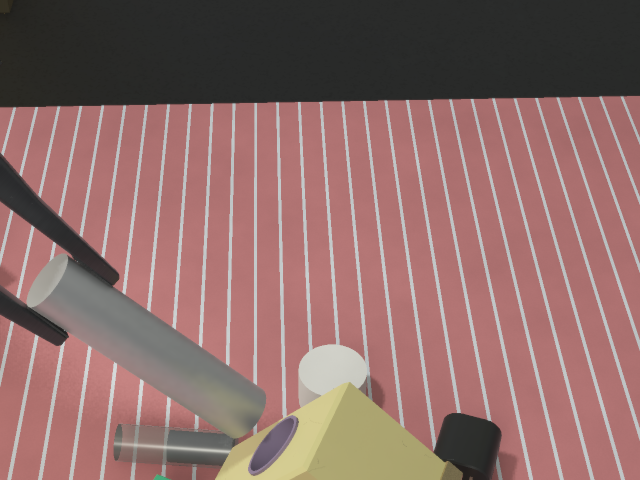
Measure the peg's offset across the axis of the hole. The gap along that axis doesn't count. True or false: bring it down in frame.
True

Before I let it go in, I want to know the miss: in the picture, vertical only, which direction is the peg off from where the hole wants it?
Up

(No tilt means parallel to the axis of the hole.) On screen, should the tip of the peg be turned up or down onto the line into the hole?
down

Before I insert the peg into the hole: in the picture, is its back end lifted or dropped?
Dropped

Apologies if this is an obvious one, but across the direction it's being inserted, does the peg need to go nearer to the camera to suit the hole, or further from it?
nearer

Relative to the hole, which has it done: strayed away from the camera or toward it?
away

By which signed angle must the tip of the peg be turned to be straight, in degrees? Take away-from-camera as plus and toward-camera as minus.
-17°
